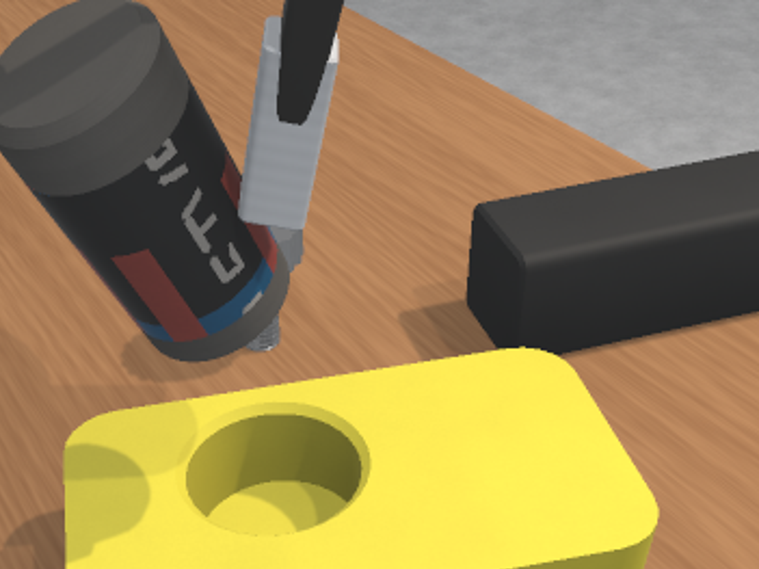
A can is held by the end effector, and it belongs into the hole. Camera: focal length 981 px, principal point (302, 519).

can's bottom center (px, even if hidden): (219, 302)
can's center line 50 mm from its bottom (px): (85, 97)
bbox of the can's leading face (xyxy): [158, 249, 283, 359]
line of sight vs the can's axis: 47 degrees
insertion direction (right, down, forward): [0.05, 0.69, 0.72]
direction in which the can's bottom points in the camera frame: [0.34, 0.45, 0.83]
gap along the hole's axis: 0.040 m
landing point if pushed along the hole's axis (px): (240, 455)
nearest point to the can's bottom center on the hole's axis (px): (256, 310)
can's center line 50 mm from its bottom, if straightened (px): (183, 34)

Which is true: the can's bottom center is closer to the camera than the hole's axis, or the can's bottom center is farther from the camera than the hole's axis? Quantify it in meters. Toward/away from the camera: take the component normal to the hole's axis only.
farther, 0.004 m

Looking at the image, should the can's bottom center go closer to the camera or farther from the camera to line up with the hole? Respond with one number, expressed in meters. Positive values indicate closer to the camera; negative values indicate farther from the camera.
0.004

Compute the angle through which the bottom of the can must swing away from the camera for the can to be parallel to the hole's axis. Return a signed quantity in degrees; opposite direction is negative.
-13

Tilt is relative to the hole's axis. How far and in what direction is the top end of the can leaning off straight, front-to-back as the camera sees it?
13° toward the camera

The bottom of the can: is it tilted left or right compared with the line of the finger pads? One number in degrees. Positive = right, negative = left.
30

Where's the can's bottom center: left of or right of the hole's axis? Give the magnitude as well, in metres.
left, 0.007 m
